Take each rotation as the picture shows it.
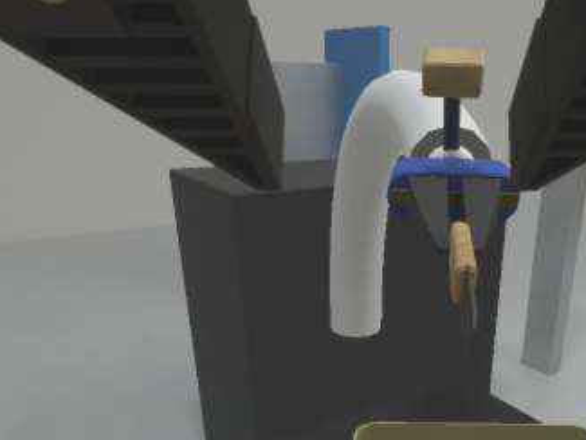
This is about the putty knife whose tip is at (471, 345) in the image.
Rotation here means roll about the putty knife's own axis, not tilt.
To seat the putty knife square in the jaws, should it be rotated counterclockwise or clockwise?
Counterclockwise
